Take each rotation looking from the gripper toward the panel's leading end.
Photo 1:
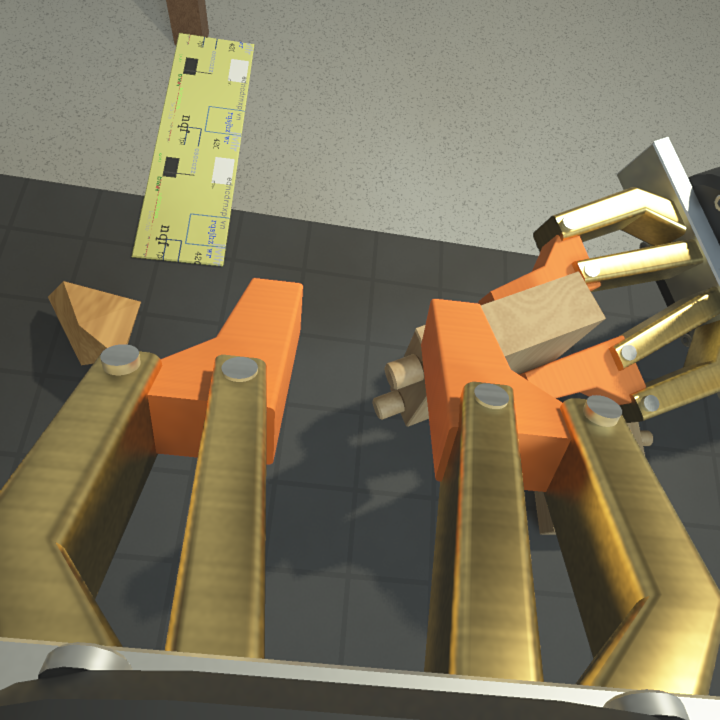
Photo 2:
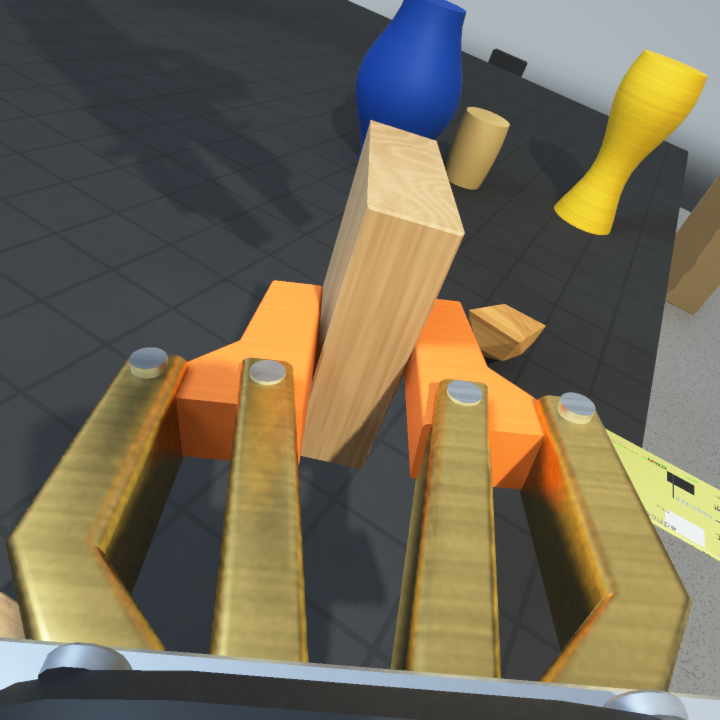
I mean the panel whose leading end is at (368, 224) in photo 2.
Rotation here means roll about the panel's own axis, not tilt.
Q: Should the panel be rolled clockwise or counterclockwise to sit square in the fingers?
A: Counterclockwise
